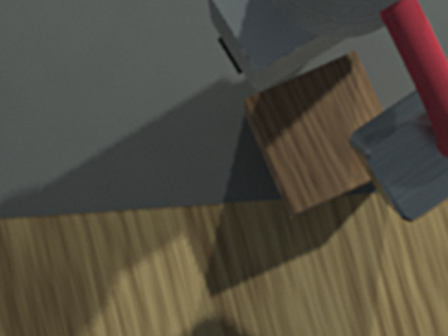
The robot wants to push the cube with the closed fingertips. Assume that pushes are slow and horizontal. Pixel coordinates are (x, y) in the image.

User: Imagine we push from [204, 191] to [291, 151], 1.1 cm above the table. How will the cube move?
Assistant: It slides along with almost no turn.
